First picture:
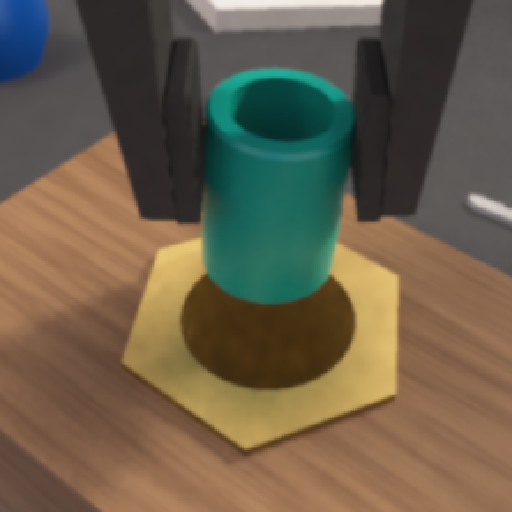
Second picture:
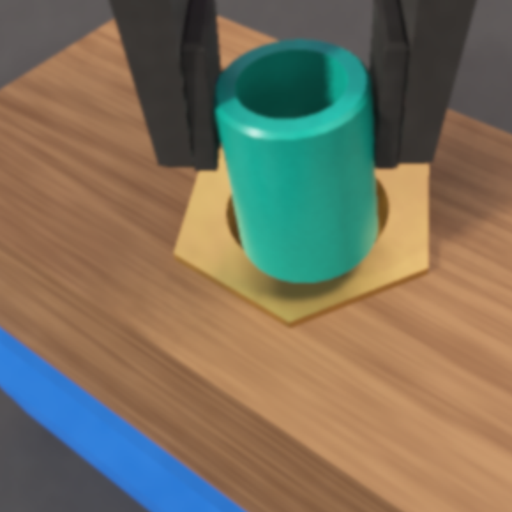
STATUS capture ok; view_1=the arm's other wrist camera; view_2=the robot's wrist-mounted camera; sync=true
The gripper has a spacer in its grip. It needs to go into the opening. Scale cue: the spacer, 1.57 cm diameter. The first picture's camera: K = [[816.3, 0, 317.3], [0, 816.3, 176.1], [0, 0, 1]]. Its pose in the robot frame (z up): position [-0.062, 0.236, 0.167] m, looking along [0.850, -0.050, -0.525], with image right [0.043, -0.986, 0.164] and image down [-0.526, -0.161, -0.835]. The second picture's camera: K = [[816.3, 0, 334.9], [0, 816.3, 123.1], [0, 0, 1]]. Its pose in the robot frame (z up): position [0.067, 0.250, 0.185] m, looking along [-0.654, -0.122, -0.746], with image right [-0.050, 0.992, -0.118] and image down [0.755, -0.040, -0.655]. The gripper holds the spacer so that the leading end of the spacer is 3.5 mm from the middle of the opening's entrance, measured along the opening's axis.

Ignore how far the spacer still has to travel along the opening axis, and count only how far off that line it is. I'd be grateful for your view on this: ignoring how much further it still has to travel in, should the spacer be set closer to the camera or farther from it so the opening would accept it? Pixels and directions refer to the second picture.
farther
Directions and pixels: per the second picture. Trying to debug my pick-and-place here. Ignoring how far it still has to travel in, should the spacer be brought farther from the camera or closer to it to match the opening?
Farther
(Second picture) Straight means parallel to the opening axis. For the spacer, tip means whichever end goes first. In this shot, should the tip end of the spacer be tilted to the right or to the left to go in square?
It should be tilted to the left.
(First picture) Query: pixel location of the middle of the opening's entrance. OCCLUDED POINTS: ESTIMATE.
(268,316)
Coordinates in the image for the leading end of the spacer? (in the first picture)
(267,253)
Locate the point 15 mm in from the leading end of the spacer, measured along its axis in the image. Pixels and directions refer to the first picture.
(277,154)
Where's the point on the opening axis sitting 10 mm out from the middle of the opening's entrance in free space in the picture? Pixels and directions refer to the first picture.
(271,255)
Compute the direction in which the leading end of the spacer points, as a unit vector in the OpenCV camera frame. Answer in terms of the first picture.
[-0.11, 0.76, 0.64]
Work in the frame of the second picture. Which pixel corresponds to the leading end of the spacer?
(309,228)
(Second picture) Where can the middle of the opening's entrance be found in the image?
(307,206)
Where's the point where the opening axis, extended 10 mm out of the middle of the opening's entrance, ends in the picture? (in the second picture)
(304,146)
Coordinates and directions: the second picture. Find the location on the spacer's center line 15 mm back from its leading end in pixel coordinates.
(297,129)
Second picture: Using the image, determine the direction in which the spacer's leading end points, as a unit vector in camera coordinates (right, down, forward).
[0.06, 0.76, 0.65]
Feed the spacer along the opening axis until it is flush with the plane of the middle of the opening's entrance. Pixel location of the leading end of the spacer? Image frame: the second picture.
(310,248)
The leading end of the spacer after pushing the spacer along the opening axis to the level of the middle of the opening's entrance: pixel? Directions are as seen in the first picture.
(267,273)
